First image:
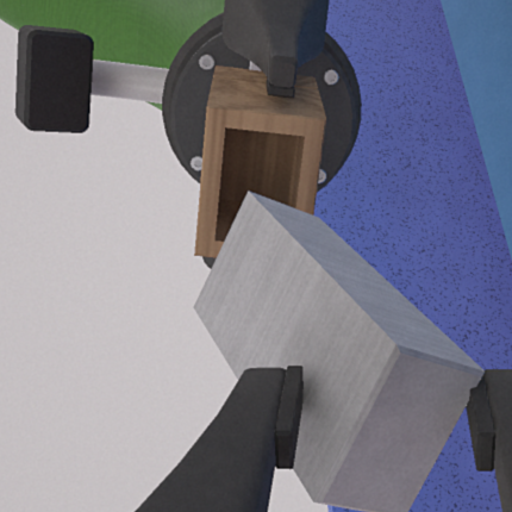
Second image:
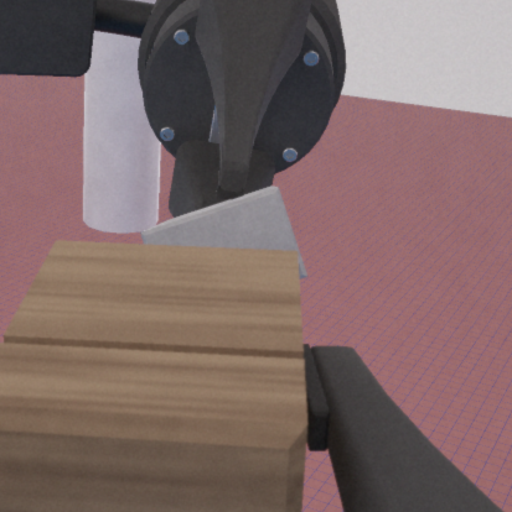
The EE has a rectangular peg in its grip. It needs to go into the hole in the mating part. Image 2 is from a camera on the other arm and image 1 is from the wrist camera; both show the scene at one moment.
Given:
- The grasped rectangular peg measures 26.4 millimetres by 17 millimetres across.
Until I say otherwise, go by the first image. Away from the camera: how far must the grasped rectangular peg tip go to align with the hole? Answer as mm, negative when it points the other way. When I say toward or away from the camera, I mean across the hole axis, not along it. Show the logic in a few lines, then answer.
The first image: tip at (255, 260), hole at (258, 189)
The second image: tip at (223, 254), hole at (174, 324)
Let g be the gap along the axis, d the offset away from the first image's camera, and s the offset to the right in the first image
s ≈ -0.7 mm
In the first image it looks 14.5 mm out along the axis: 0.32 g + 0.95 d + 0.01 s = 14.5
In the second image it looks 14.0 mm out along the axis: 0.47 g + 0.07 d - 0.88 s = 14.0
Solving: g = 27.6 mm, d = 6.0 mm
So: -6.0

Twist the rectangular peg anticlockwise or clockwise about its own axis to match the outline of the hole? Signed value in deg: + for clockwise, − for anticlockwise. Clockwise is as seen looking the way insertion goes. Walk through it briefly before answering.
Across its tip, its midline runs from (230, 313) to (281, 206)
Matched to the hole, that would run from (249, 315) to (261, 203)
So it's rolled about 20° clockwise
So: -20

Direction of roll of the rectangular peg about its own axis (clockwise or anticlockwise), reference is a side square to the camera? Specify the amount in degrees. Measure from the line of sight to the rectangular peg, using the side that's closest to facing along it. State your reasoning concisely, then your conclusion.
Across its tip, its midline runs from (230, 313) to (281, 206)
Square to the camera, that would run from (208, 299) to (302, 222)
So it's rolled about 28° anticlockwise
So: 28° anticlockwise

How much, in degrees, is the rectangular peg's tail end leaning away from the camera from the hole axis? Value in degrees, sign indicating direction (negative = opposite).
2

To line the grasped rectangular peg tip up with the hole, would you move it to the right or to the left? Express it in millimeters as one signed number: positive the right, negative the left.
0.7

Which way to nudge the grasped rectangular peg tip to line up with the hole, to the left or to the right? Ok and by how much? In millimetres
0.7 mm right

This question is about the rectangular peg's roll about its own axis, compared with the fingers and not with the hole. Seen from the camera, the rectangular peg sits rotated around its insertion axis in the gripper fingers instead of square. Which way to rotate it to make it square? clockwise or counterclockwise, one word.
counterclockwise
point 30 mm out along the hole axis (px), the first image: (259, 237)
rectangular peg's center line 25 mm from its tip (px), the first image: (299, 314)
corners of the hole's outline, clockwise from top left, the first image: (225, 127), (304, 136), (291, 247), (214, 240)
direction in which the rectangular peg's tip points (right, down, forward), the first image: [-0.41, -0.37, 0.83]
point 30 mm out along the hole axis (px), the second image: (190, 249)
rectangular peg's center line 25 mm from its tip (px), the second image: (227, 245)
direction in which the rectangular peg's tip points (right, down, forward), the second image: [-0.10, 0.04, -0.99]
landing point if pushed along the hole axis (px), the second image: (214, 325)
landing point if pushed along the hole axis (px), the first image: (255, 214)

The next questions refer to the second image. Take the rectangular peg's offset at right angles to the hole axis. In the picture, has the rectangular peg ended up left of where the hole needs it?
No

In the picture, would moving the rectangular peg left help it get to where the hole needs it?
Yes
